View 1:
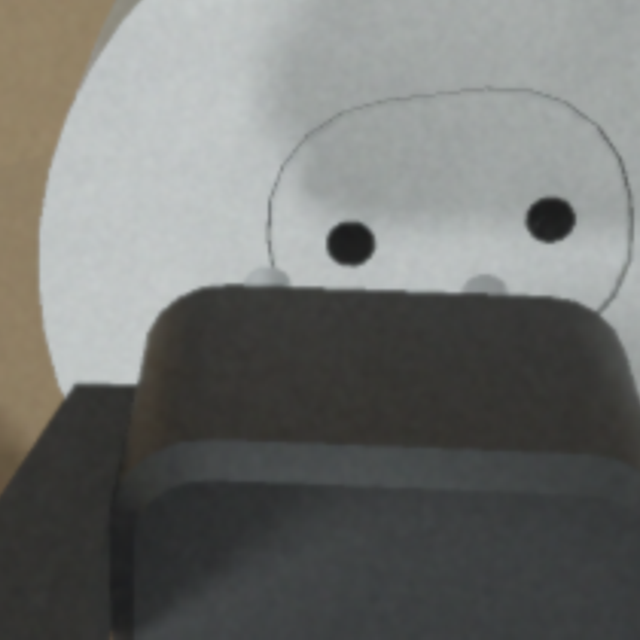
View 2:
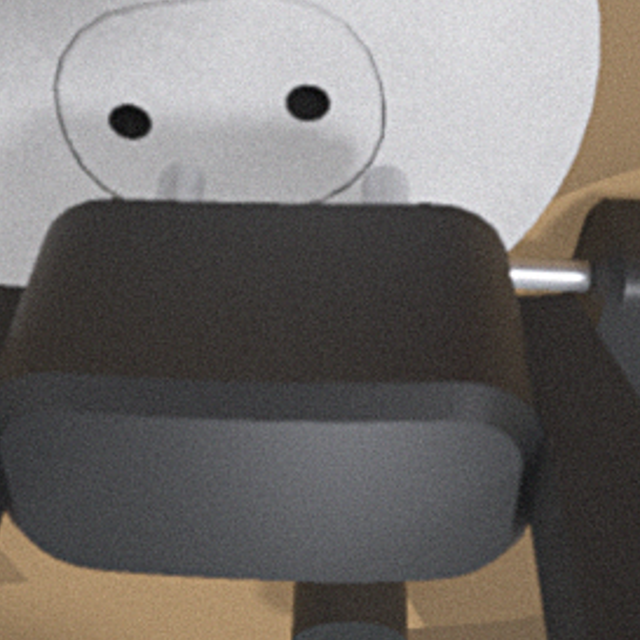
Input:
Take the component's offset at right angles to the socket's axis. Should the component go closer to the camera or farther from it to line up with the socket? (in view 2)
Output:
Farther
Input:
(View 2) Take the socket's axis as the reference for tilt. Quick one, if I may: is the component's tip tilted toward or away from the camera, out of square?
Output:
Away
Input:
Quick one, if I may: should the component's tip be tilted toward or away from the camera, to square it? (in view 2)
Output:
Toward
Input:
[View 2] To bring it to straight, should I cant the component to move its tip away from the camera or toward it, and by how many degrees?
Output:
Tip toward the camera, 4°
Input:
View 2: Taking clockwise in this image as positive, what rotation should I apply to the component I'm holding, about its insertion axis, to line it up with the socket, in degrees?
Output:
-9°
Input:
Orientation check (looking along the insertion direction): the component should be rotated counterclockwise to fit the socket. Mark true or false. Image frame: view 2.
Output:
True
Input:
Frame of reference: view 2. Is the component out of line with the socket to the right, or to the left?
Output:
right
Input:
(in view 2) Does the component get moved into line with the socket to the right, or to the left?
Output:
left
